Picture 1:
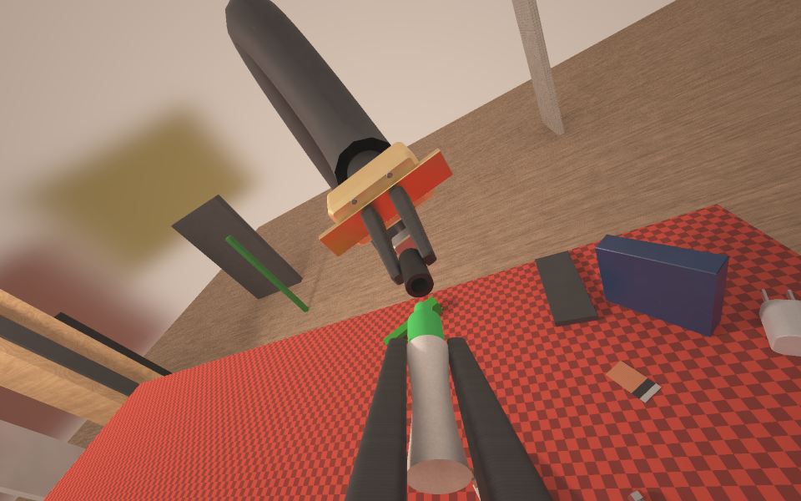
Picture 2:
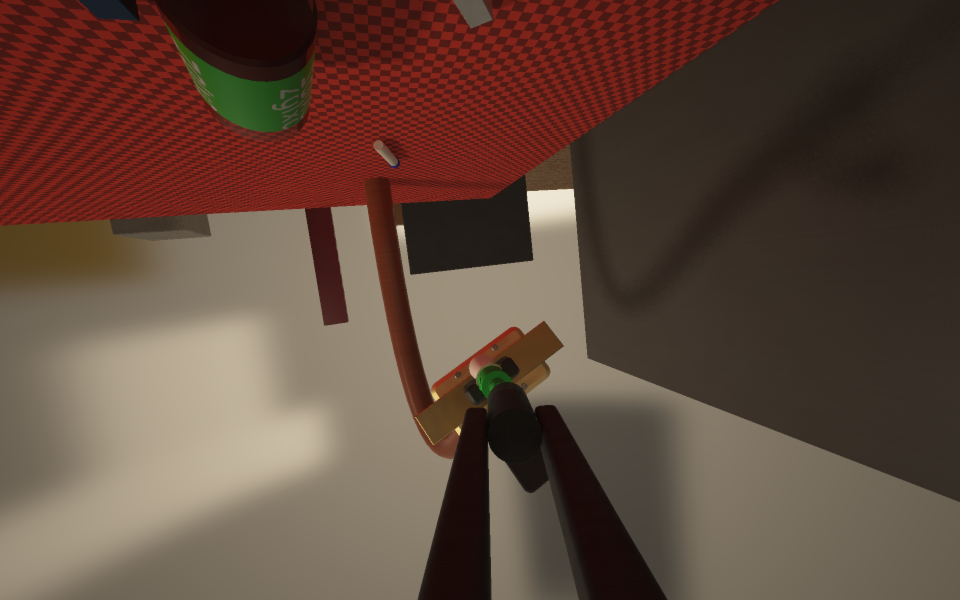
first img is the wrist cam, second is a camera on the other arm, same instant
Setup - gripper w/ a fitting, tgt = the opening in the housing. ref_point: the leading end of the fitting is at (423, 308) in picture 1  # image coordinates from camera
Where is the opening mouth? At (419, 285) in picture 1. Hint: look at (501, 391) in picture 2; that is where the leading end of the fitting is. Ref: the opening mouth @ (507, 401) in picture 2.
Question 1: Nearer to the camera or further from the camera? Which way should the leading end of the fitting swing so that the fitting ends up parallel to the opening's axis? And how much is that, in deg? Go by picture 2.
0°
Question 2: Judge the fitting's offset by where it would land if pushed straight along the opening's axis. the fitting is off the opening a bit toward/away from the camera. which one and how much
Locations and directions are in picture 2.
away, 0.7 mm
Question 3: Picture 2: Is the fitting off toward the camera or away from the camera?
away from the camera
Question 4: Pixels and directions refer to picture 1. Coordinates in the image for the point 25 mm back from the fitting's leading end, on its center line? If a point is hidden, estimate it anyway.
(427, 352)
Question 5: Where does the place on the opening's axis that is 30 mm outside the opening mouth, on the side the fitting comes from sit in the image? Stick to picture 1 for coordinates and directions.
(432, 323)
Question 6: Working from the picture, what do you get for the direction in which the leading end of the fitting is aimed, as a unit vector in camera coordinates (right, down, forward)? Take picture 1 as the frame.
[0.02, -0.45, 0.89]
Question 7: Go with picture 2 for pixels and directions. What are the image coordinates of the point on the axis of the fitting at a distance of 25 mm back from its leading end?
(491, 379)
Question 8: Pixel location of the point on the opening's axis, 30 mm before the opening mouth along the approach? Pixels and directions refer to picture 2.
(503, 382)
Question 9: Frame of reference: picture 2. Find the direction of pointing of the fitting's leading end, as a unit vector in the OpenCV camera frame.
[0.12, -0.04, -0.99]
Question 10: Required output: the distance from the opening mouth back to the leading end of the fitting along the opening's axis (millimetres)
18.9
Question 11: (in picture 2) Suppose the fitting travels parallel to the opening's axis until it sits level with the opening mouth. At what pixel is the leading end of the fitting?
(503, 404)
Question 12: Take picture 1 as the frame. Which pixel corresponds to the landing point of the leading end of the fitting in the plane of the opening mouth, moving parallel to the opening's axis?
(416, 286)
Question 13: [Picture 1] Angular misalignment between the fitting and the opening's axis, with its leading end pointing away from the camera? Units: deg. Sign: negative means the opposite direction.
-1
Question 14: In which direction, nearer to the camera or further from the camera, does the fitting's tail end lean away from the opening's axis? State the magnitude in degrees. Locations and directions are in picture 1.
1° further
